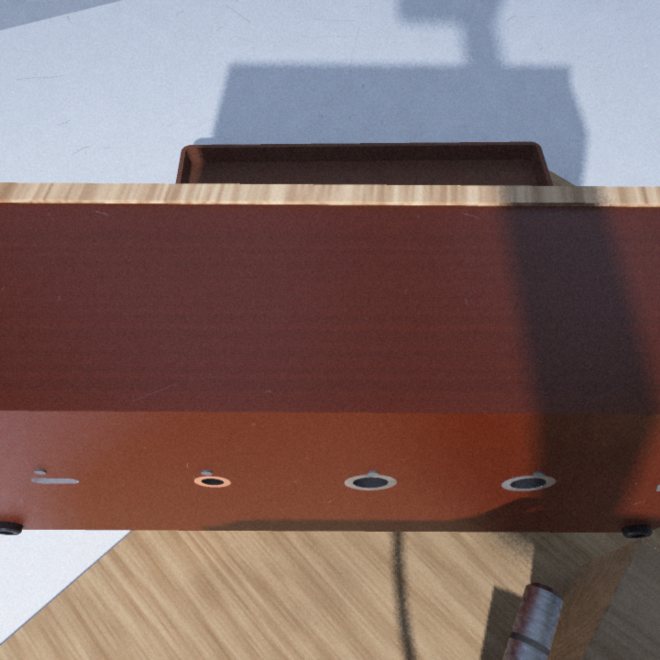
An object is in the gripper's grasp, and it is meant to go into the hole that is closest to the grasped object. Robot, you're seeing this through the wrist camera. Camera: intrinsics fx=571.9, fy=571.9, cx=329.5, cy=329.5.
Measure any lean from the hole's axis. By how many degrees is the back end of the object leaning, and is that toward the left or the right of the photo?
26°, toward the left.
